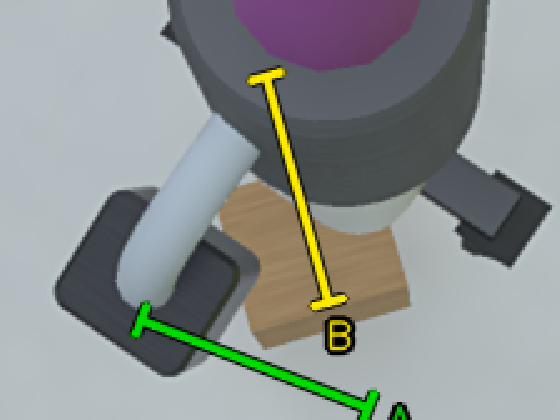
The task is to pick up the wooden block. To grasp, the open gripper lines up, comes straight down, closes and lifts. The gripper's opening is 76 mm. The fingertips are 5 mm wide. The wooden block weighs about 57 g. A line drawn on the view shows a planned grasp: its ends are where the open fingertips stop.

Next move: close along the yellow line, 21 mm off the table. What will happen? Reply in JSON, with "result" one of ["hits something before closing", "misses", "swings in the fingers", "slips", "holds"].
{"result": "hits something before closing"}
